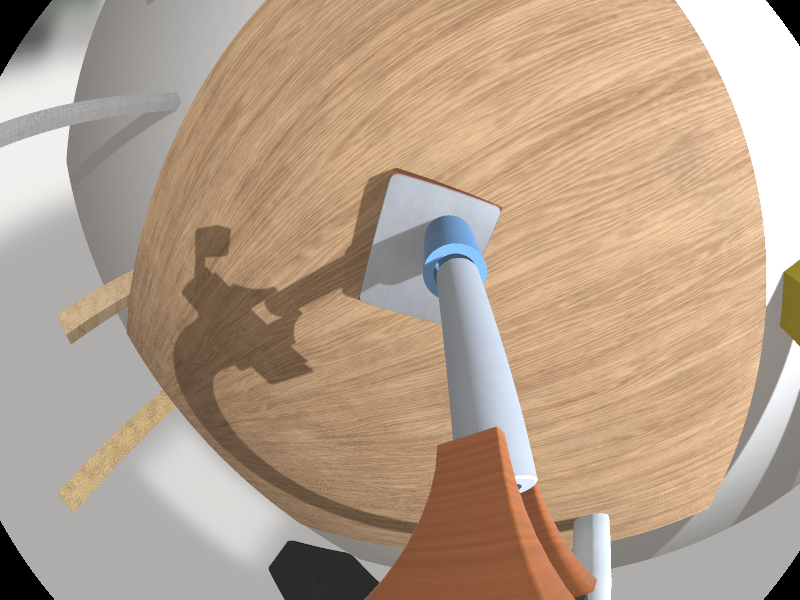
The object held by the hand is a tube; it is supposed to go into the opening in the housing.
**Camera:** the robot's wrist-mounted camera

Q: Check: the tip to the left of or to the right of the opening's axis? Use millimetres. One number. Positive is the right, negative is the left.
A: 1.1
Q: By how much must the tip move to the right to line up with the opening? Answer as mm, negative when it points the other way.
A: -1.1
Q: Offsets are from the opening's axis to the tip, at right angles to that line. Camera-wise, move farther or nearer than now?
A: Farther
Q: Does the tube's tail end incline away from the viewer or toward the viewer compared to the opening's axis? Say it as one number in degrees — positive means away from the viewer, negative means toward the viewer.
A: 5
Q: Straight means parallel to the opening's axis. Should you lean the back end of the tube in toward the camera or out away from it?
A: toward
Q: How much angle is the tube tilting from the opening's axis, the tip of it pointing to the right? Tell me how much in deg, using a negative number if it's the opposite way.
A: -1
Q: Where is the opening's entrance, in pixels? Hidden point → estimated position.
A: (455, 273)
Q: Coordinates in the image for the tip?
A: (457, 276)
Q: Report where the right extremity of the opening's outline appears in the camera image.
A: (476, 269)
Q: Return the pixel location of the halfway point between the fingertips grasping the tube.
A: (490, 453)
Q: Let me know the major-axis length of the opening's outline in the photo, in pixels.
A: 44
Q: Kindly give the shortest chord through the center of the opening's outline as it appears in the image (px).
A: 39
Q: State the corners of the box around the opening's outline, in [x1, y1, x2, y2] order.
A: [433, 253, 476, 292]
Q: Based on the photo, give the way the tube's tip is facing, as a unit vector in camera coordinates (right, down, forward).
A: [0.01, -0.60, 0.80]
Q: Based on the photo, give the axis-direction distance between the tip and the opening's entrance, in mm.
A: 7.2
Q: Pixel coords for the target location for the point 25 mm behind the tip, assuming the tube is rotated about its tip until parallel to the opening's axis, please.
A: (462, 300)
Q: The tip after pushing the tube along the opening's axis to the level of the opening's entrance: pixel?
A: (456, 271)
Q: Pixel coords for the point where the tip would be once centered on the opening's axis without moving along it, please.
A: (456, 279)
